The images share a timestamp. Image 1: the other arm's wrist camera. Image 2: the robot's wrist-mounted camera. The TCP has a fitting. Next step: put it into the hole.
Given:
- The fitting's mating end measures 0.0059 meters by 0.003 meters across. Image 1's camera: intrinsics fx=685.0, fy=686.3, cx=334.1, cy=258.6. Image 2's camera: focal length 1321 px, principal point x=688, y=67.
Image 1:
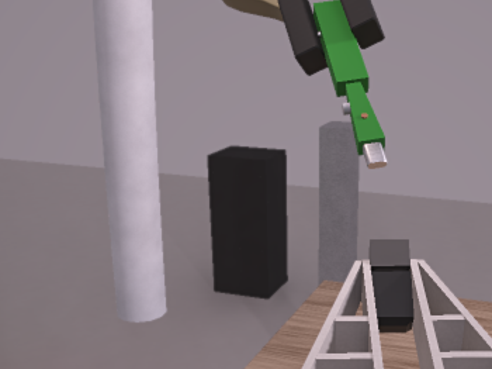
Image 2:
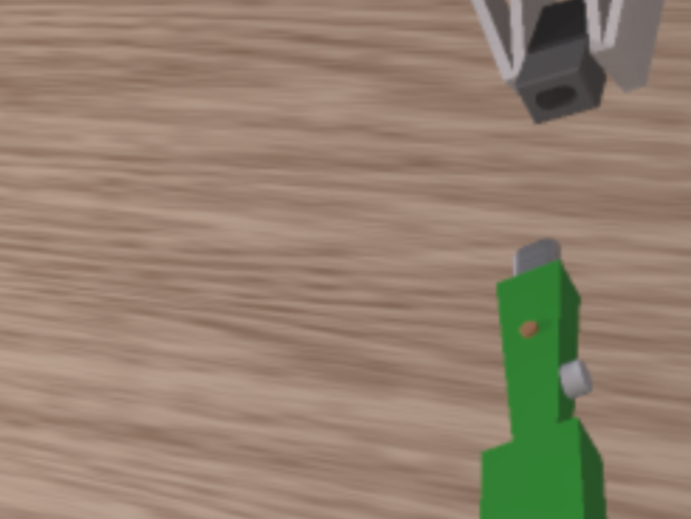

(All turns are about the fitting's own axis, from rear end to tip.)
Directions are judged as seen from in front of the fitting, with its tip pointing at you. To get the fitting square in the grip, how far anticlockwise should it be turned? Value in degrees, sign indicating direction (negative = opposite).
22.7

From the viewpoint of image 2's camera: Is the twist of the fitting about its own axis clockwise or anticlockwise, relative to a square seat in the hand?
anticlockwise

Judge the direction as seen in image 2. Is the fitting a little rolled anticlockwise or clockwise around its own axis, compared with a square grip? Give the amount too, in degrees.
22.7 degrees anticlockwise
